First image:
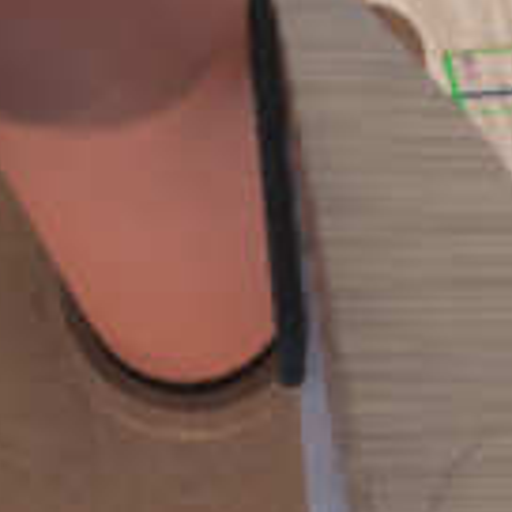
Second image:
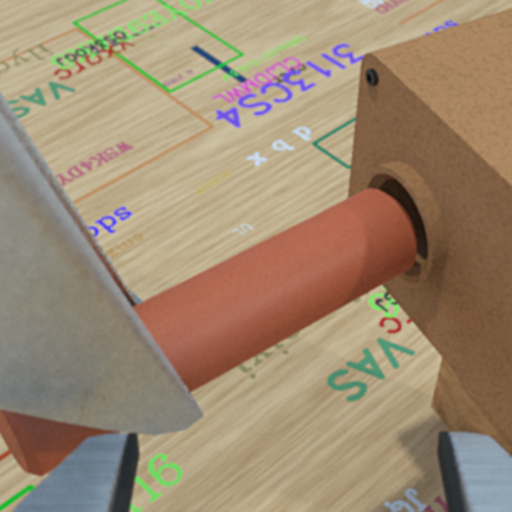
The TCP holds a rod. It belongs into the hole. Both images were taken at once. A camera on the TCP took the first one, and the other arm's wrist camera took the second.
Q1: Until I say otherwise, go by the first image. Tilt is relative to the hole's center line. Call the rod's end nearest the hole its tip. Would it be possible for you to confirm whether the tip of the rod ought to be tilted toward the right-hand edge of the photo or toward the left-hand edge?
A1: It ought to be tilted toward the left-hand edge.

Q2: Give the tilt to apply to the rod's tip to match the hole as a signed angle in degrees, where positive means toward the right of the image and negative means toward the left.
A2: -8°
